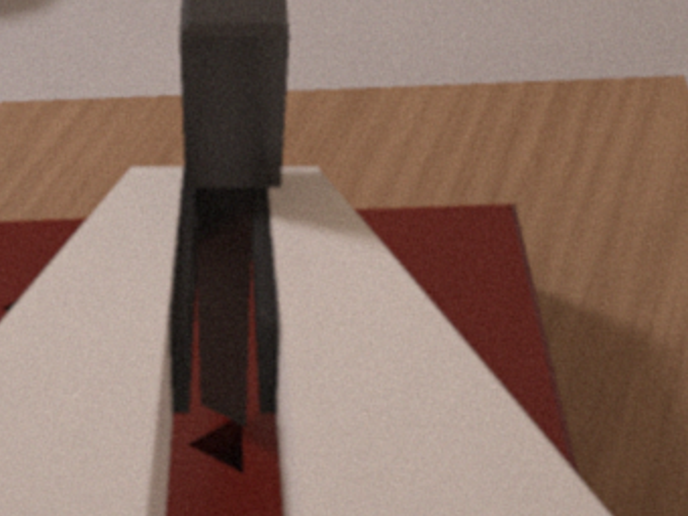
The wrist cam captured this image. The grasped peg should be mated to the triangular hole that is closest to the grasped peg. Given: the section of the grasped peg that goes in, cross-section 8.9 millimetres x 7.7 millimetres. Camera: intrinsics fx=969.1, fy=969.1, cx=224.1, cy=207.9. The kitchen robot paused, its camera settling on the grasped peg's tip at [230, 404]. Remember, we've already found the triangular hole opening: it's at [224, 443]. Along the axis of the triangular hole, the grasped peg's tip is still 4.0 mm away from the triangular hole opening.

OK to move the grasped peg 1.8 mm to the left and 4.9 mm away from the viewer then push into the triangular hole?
Not yet. That move goes the wrong way. Tilt the grasped peg's back end 4° to the left and 8° toward the viewer, pivoting on its leading end. Move the grasped peg 1.8 mm to the left and 4.9 mm toward the viewer. Then push it straight in.
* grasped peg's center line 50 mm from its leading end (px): [232, 184]
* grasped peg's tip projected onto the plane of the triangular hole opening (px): [232, 415]
